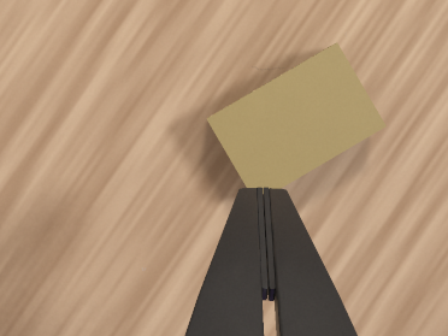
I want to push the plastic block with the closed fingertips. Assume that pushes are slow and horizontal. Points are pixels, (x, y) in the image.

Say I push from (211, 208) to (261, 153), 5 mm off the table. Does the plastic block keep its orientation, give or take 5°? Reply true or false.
true
